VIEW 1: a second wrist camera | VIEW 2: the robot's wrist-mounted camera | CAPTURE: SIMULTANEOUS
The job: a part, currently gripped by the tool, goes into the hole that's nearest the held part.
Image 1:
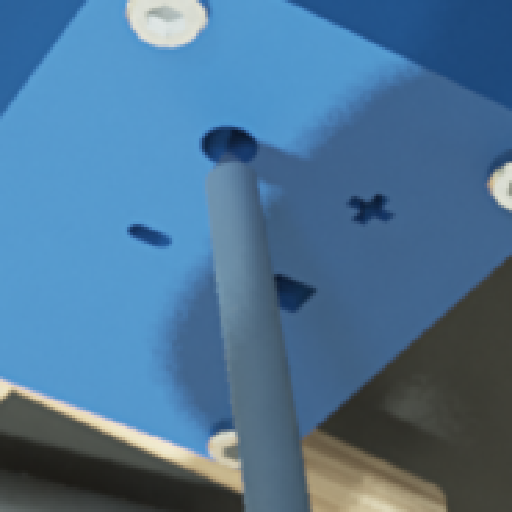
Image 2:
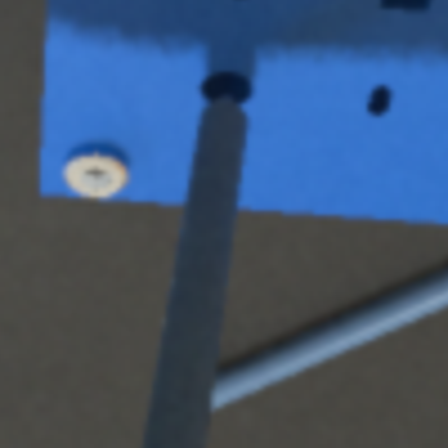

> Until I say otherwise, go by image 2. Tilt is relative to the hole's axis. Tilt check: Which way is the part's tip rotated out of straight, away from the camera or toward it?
The tip is rotated 9° away from the camera.

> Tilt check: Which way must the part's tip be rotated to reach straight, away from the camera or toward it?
The tip must be rotated 9° toward the camera.

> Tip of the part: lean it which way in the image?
Left

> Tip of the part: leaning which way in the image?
Right

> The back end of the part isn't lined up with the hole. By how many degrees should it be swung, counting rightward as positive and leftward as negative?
+6°
